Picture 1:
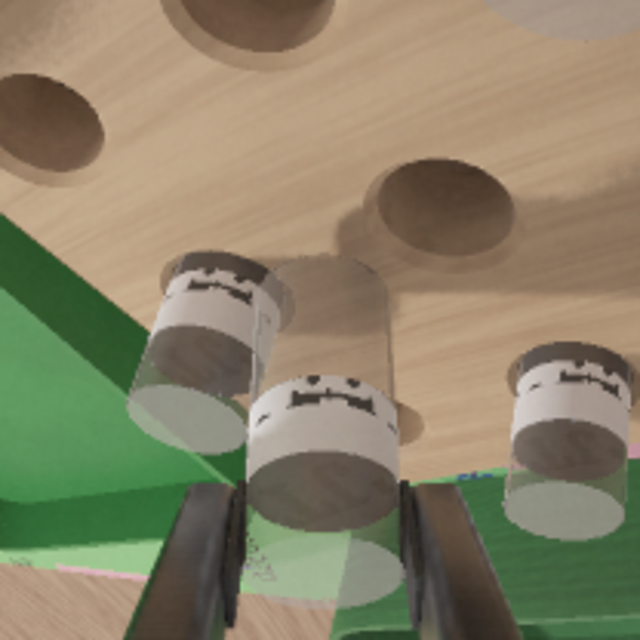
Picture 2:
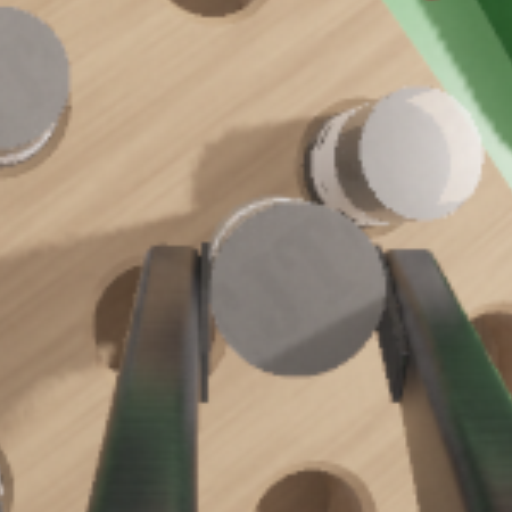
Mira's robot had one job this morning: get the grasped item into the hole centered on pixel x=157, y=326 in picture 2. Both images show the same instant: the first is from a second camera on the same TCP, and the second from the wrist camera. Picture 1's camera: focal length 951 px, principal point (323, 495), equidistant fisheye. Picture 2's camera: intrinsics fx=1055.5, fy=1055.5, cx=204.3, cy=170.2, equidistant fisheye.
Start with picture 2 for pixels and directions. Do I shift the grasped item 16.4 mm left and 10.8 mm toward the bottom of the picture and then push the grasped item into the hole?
Not yet. Tilt the grasped item's tail end 11° right and 5° toward the top of the picture, pivoting on its tip. Then make that move, and guide it straight in.
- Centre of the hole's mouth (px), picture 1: (444, 218)
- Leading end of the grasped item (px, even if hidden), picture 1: (323, 297)
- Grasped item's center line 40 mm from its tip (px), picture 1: (323, 527)
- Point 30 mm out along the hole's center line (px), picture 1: (415, 383)
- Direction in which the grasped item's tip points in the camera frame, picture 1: [0.00, -0.85, 0.53]
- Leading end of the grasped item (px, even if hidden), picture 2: (270, 259)
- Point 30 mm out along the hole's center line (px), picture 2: (193, 339)
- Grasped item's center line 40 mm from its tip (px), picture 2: (293, 284)
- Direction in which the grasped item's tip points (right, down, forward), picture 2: [-0.01, 0.01, 1.00]
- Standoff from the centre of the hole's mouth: 9.6 mm
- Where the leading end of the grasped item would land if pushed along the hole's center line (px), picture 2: (254, 259)
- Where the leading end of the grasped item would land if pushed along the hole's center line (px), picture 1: (335, 251)
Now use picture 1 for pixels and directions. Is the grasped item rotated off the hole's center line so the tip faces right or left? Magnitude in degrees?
Left, 11°
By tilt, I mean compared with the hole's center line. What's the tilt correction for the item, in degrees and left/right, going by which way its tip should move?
11° right
